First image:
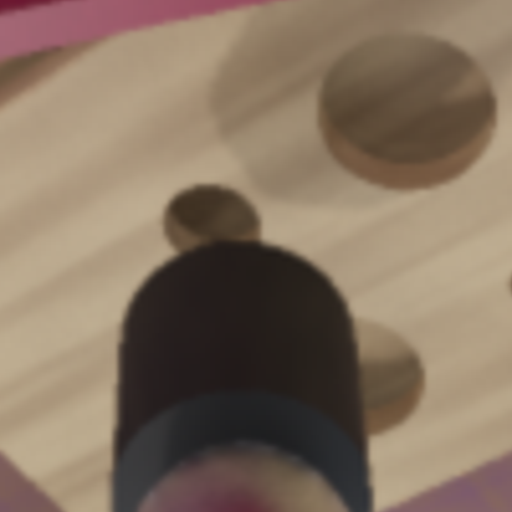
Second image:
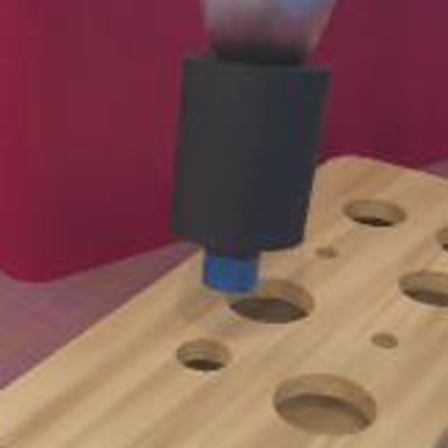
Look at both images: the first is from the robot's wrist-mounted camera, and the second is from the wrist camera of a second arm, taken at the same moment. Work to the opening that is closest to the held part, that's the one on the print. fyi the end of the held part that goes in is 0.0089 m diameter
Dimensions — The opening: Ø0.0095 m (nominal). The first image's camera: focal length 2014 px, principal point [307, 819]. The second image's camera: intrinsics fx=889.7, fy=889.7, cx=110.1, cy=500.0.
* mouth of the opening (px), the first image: [212, 226]
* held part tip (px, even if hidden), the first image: [237, 301]
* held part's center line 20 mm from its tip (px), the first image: [239, 422]
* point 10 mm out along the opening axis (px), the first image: [200, 294]
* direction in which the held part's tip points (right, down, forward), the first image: [-0.04, -0.69, 0.72]
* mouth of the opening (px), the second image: [204, 354]
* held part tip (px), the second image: [228, 284]
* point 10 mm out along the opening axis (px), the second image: [208, 301]
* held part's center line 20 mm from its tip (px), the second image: [245, 151]
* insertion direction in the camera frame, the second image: [0.00, 0.73, 0.68]
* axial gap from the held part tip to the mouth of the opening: 12.0 mm
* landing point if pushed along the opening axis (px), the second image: [221, 348]
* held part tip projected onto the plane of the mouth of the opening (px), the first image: [249, 219]
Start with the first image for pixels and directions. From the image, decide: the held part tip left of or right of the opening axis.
right
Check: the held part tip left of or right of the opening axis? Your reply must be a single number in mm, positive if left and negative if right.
-3.4
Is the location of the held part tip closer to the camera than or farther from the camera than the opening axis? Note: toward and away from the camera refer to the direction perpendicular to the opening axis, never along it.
closer
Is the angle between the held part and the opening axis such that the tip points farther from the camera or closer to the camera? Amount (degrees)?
11° farther
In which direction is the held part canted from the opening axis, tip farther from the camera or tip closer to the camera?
farther
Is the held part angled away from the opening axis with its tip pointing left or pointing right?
left
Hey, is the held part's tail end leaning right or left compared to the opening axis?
right
